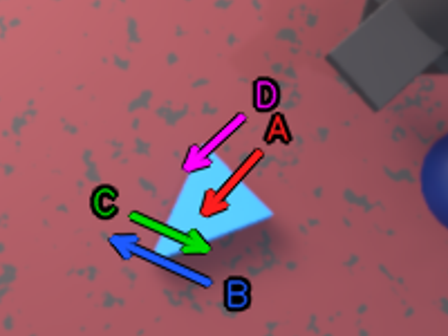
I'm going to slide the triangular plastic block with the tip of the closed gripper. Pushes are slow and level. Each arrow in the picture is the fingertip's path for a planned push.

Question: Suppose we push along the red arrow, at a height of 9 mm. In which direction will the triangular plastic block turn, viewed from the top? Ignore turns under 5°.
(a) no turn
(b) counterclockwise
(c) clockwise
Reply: a
